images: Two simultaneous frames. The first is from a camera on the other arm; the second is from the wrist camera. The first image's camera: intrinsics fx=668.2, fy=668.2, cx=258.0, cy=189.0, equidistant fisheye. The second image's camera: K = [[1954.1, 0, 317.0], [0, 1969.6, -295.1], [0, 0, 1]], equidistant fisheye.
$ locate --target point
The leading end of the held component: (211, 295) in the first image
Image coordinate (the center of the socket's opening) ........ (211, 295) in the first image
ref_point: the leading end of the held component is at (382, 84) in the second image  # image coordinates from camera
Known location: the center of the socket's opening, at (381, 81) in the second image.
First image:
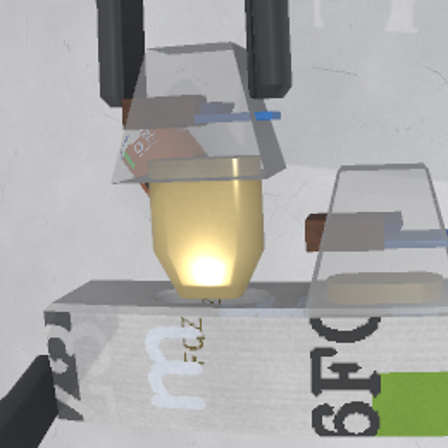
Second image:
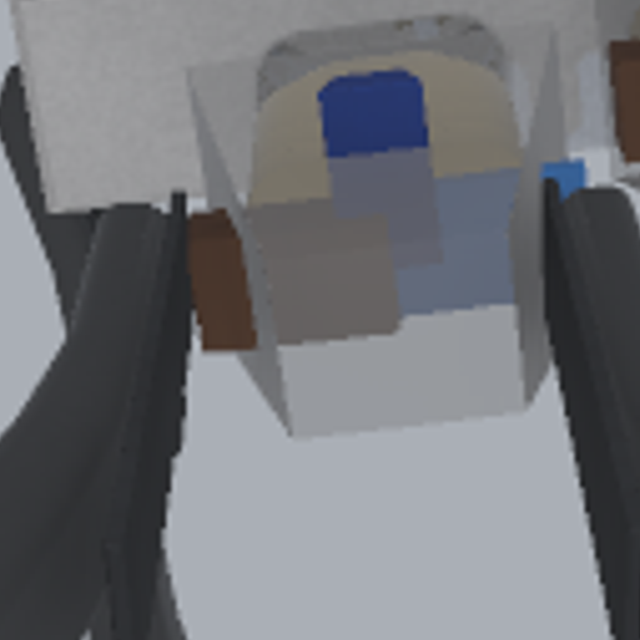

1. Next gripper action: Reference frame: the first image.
It's lined up and straight, so push it straight in.
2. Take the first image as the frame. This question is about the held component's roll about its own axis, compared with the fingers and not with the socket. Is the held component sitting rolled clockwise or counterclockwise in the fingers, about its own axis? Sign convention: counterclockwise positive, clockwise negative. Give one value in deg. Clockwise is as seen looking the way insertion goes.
5
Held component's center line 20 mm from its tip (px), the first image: (204, 182)
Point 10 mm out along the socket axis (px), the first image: (208, 240)
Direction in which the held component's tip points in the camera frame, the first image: [0.05, 0.99, 0.10]
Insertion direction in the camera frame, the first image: [0.05, 0.99, 0.10]
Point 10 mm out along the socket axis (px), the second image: (384, 128)
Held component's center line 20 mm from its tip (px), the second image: (388, 185)
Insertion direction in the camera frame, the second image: [0.01, -0.17, 0.99]
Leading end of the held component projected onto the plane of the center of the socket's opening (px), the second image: (382, 84)
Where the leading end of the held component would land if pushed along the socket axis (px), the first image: (211, 296)
